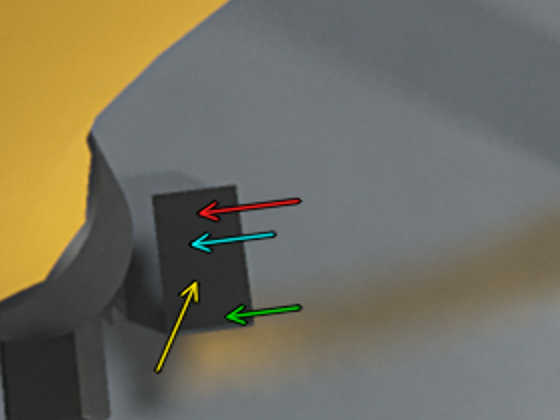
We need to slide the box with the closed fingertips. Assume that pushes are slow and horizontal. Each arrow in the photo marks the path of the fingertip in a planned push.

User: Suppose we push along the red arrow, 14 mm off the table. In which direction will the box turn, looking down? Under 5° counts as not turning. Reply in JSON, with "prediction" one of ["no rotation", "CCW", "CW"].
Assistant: {"prediction": "CCW"}
